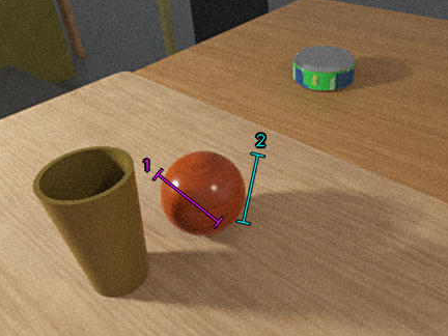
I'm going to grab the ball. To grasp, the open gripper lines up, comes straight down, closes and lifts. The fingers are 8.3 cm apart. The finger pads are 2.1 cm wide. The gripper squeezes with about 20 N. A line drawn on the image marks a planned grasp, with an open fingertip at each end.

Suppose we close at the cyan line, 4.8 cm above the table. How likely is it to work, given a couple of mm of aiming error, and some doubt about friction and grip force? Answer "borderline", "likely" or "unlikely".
unlikely
